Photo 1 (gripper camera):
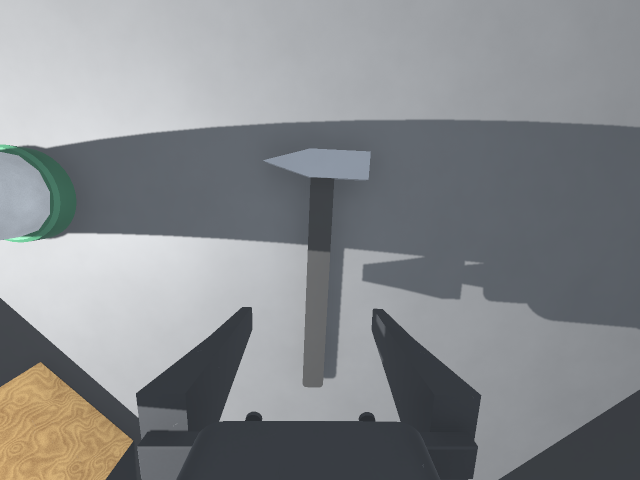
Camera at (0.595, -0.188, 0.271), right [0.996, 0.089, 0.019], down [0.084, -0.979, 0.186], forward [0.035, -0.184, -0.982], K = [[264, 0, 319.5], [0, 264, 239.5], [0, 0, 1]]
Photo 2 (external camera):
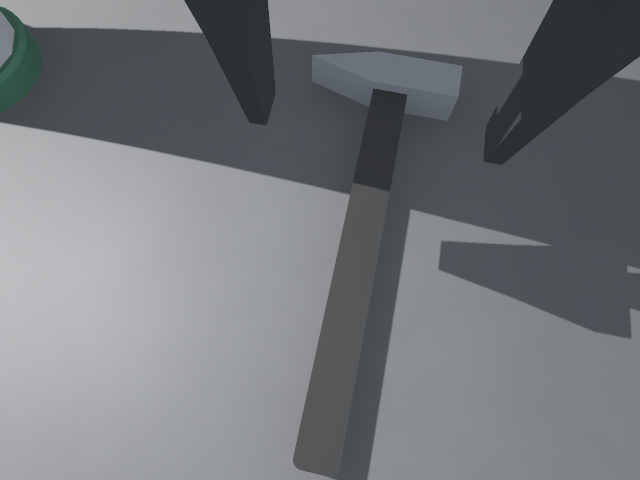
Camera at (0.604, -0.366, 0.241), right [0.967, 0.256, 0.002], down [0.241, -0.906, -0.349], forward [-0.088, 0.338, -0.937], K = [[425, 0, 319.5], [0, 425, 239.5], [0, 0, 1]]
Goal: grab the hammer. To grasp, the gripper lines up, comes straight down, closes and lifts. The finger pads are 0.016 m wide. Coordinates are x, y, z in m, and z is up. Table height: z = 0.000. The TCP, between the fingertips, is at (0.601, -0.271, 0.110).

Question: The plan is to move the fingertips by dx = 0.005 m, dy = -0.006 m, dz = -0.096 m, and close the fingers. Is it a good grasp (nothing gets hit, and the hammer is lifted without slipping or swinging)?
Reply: No.
